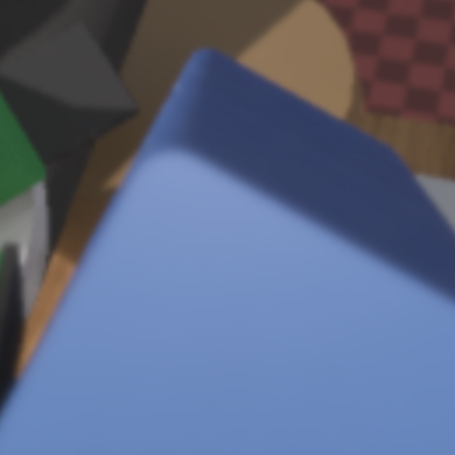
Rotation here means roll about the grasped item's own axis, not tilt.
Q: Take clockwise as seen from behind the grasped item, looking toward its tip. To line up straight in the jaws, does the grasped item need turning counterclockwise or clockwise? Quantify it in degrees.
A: 29 degrees counterclockwise
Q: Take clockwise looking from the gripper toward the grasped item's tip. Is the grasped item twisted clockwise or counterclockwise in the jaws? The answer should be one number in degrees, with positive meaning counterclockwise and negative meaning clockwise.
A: -29
